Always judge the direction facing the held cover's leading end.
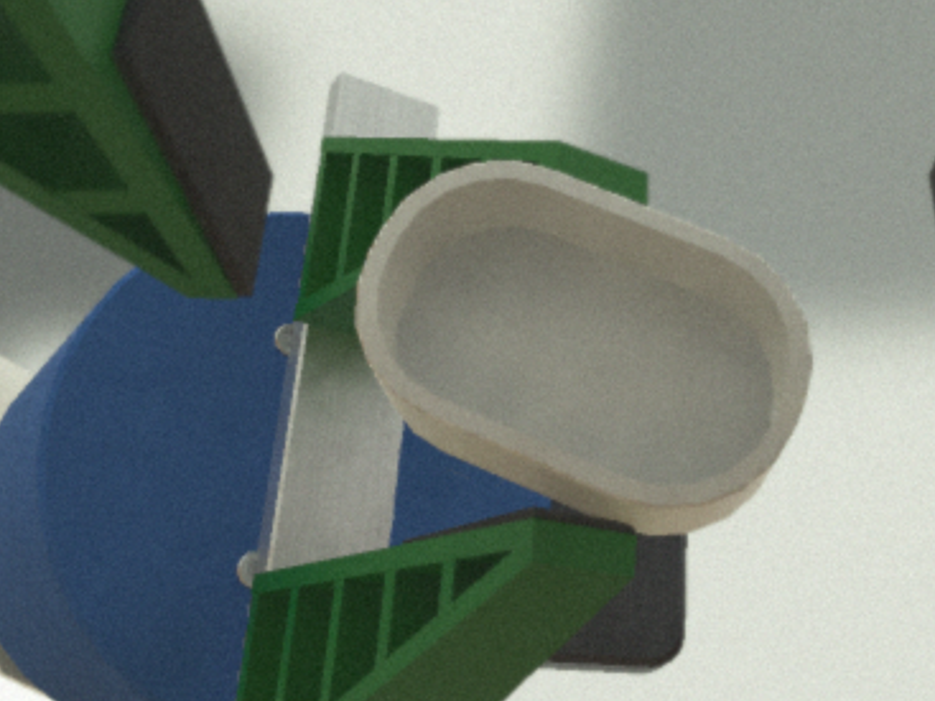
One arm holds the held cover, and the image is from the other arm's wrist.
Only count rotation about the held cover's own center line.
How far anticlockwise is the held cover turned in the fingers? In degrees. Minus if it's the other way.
-21
